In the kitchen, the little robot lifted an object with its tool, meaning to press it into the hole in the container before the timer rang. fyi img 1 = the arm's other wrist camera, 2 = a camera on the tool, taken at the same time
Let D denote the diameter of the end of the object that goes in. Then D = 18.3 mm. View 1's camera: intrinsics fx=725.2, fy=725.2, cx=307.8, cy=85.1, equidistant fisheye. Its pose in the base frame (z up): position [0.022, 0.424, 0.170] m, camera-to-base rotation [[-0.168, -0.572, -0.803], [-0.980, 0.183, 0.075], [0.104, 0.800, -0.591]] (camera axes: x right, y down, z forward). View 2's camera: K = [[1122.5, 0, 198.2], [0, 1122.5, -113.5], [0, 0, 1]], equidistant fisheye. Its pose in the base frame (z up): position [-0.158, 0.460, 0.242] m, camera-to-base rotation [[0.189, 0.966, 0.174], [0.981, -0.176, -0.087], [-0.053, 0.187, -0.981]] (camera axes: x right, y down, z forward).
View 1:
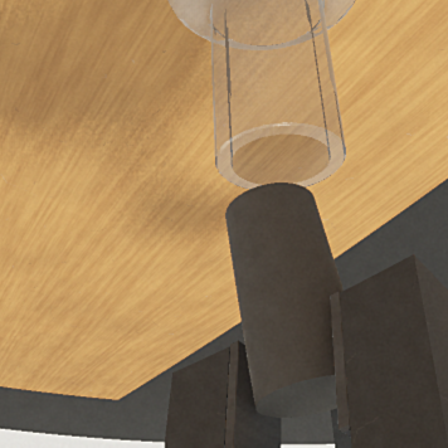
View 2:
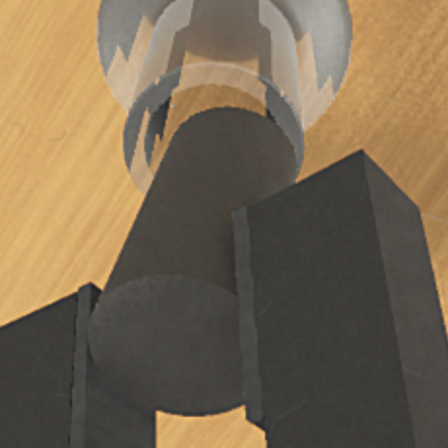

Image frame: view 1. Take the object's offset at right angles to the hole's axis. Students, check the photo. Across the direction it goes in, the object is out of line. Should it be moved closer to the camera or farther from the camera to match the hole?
Closer
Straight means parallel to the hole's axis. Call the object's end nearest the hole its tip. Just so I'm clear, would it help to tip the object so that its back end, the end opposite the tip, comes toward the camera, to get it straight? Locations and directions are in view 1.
No
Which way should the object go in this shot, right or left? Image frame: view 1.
It should go right.
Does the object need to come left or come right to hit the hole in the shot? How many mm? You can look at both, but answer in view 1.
Right, 2.9 mm
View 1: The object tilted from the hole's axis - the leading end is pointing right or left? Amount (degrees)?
Left, 7 deg
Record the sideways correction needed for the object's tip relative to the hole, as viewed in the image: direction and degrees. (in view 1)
Right, 7°
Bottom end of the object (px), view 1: (270, 209)
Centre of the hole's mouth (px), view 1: (281, 161)
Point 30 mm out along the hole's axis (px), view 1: (296, 309)
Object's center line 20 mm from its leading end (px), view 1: (292, 303)
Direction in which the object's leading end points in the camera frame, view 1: [-0.22, -0.72, 0.66]
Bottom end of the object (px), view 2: (231, 164)
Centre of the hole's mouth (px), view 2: (213, 148)
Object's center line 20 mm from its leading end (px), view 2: (207, 252)
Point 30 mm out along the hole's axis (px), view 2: (202, 254)
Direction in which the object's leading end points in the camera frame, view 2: [0.16, -0.29, 0.94]
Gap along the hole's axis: 9.3 mm
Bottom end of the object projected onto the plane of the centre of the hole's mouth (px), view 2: (233, 135)
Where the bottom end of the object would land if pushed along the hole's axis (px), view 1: (266, 167)
